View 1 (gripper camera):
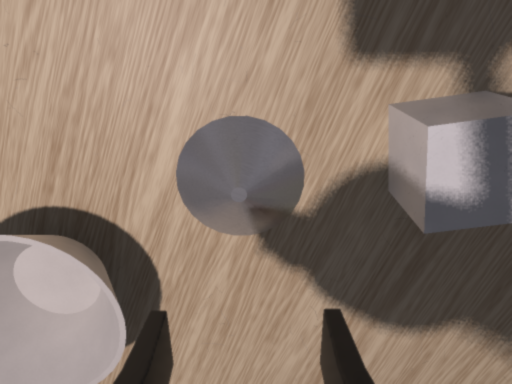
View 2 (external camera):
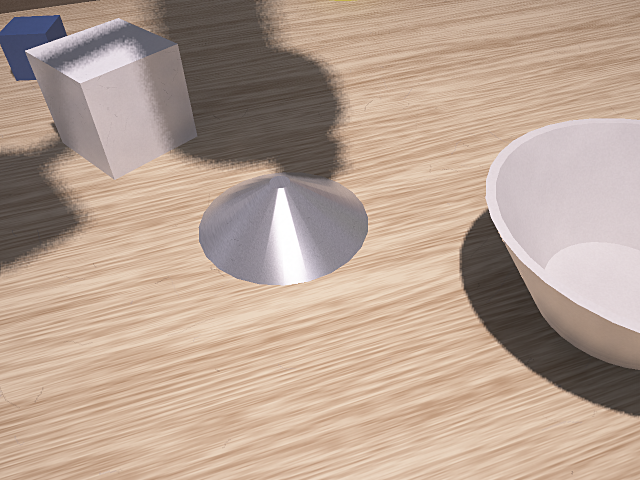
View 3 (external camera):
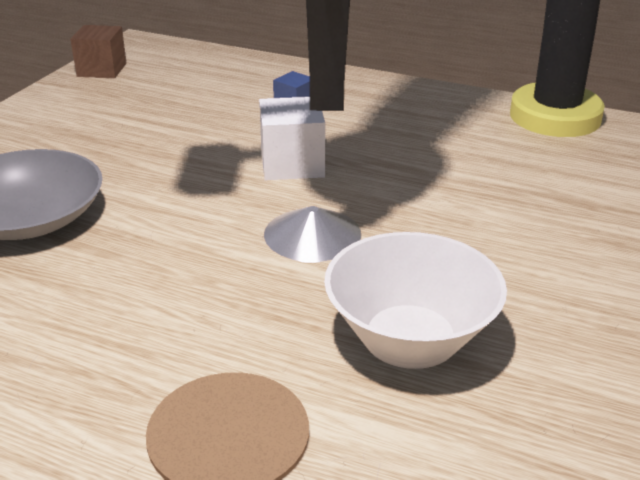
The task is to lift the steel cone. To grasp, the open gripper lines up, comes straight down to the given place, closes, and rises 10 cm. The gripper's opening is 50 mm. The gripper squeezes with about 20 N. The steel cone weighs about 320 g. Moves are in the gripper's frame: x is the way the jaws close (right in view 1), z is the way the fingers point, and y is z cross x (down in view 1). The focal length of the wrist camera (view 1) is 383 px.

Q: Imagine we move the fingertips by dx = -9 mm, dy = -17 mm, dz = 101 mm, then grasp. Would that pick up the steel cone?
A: No.

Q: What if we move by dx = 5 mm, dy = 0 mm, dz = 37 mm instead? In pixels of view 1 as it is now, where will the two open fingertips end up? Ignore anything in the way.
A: (200, 273) and (320, 272)

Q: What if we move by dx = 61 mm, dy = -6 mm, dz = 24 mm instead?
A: (341, 277) and (472, 276)
